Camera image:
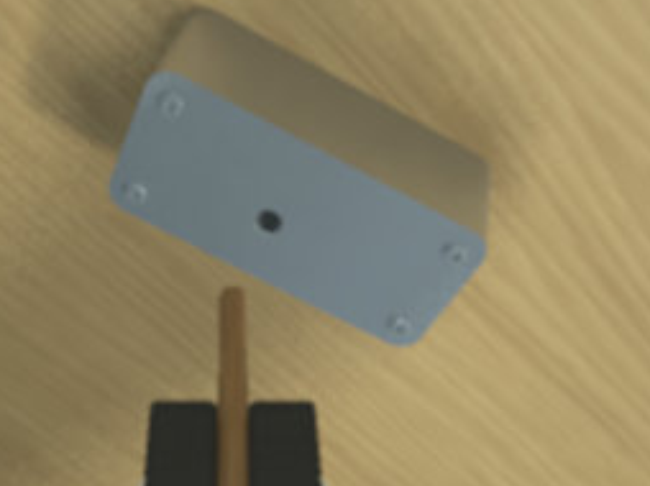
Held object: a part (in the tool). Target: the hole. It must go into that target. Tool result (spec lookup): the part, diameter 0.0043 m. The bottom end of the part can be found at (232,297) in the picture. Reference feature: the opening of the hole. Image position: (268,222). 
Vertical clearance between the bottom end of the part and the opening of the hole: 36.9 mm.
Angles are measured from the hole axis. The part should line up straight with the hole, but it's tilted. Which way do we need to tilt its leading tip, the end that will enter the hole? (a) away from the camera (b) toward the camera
b

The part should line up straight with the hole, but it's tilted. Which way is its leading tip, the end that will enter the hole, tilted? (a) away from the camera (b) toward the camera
a

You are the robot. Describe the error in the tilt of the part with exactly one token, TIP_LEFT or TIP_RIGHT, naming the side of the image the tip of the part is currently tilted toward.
TIP_LEFT

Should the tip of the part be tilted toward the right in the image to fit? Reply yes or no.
yes

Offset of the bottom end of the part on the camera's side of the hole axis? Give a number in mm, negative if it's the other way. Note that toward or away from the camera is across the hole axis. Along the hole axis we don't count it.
+9.2

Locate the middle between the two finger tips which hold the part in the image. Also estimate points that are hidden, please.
(232,424)

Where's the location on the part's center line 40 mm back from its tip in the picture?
(232,477)

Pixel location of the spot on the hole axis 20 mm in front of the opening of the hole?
(247,282)

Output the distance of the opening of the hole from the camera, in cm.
18.8 cm

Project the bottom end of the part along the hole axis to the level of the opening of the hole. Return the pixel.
(273,179)

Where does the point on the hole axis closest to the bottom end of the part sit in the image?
(228,341)
